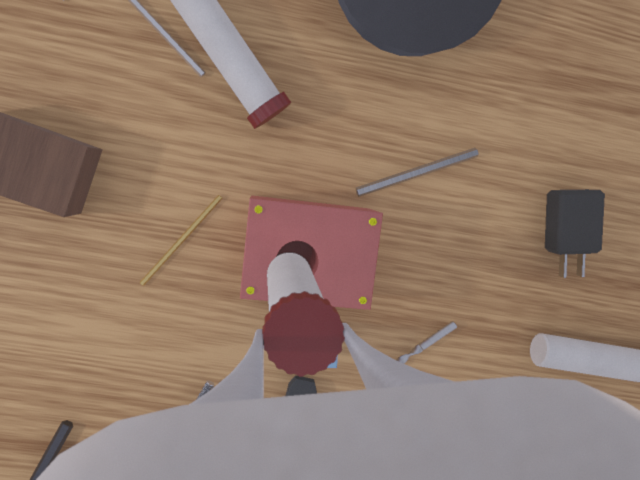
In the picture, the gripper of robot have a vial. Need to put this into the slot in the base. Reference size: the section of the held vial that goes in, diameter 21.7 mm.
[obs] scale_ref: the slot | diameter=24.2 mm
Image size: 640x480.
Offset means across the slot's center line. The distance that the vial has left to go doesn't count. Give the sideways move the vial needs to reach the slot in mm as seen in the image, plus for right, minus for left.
+6 mm
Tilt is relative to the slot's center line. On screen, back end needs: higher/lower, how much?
Higher, 2°
